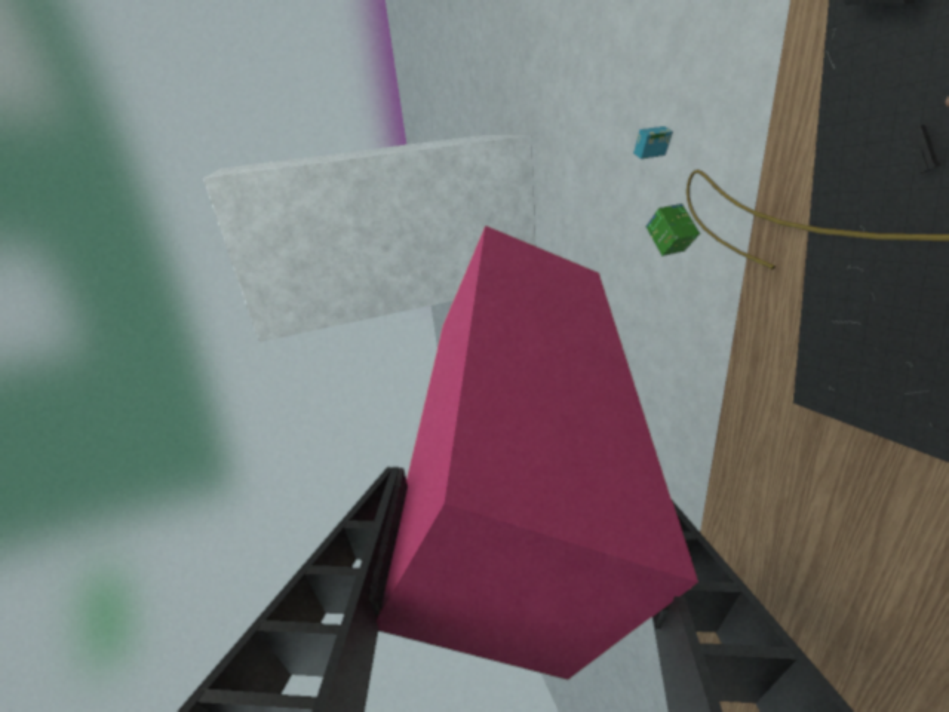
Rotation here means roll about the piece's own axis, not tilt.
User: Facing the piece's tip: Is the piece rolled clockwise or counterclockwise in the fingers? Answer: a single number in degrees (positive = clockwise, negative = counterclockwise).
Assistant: -24
